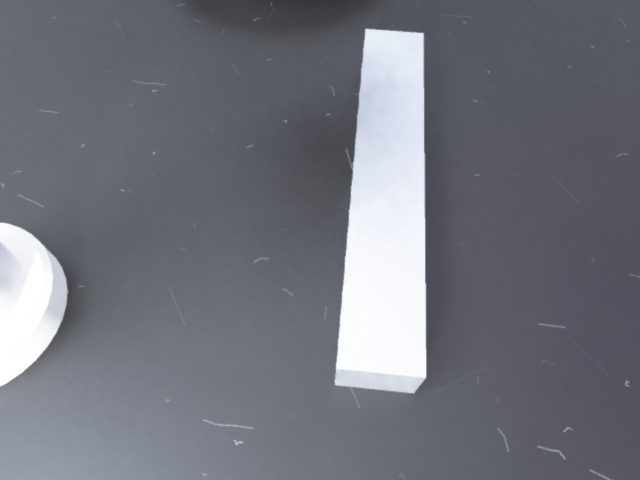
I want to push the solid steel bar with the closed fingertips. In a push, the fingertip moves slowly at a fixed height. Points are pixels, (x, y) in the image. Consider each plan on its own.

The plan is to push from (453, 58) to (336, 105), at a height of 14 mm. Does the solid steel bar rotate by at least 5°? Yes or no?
Yes

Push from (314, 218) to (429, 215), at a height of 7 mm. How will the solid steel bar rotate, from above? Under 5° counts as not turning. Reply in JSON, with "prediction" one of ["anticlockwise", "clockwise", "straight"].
{"prediction": "anticlockwise"}
